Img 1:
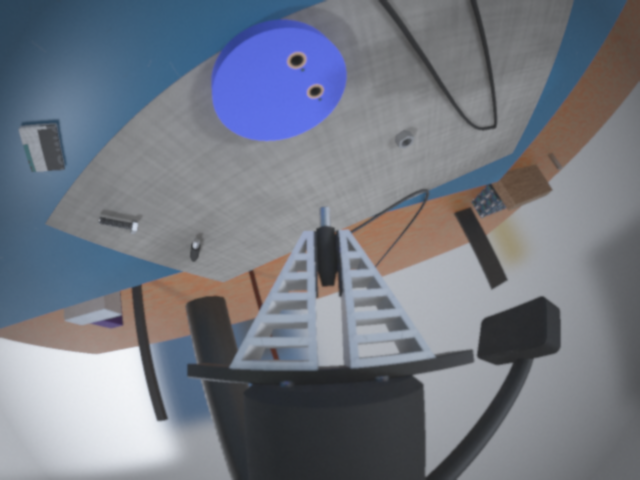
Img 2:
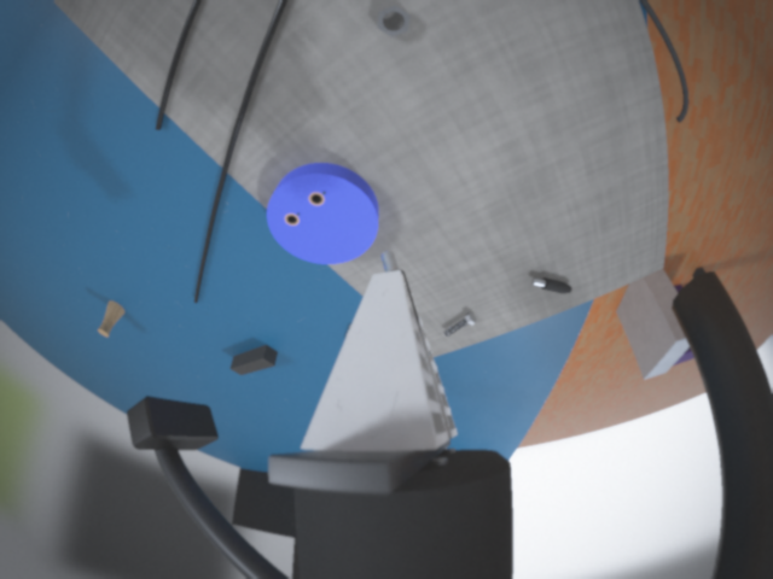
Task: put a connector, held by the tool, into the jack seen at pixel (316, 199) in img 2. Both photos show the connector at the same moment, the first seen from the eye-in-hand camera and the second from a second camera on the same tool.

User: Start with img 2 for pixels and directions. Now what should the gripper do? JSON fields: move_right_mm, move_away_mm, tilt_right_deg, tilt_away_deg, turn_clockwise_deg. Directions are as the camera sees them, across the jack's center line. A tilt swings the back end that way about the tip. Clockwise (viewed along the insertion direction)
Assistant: {"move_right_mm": -36.4, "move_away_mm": 8.7, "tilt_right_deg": -17, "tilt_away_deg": -10, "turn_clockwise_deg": 0}
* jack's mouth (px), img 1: x=315, y=91
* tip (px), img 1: x=324, y=207
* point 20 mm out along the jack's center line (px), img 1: x=329, y=115
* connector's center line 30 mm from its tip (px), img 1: x=327, y=268
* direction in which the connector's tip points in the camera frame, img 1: [-0.04, -0.97, 0.23]
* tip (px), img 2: x=387, y=253
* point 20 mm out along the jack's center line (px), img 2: x=309, y=221
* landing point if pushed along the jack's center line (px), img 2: x=388, y=197
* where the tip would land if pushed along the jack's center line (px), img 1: x=299, y=146
